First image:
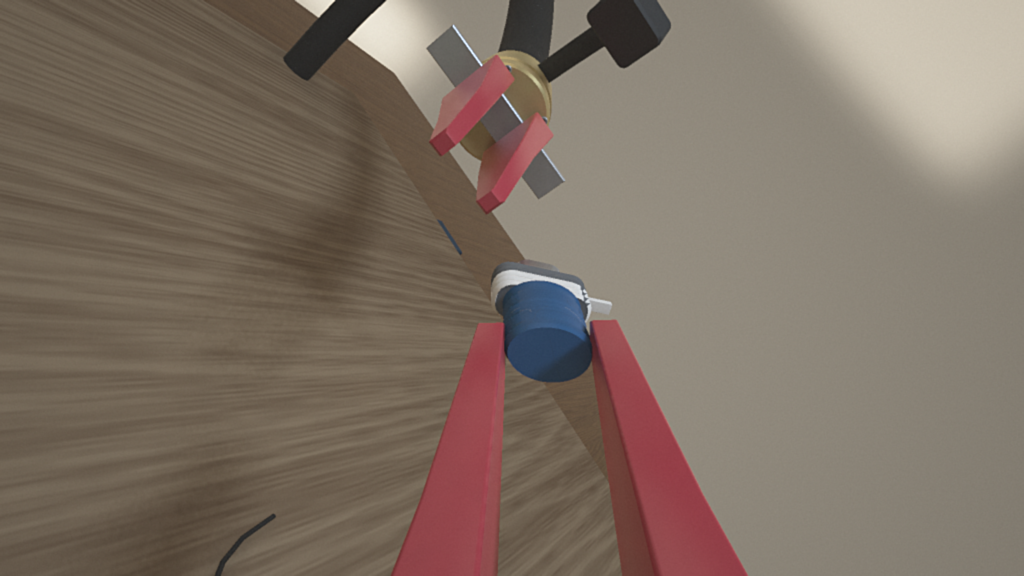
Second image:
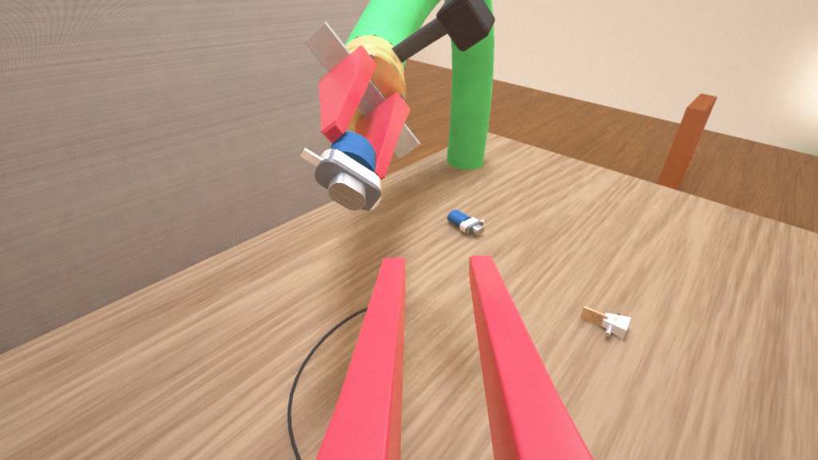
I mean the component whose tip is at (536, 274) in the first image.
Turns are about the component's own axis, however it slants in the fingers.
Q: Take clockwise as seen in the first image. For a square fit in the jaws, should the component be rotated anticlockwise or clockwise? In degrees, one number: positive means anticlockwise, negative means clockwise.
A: 16

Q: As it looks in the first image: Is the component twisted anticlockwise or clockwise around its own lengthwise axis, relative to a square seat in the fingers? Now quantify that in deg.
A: clockwise, 16°

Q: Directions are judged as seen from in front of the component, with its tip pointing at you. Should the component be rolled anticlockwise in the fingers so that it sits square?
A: no
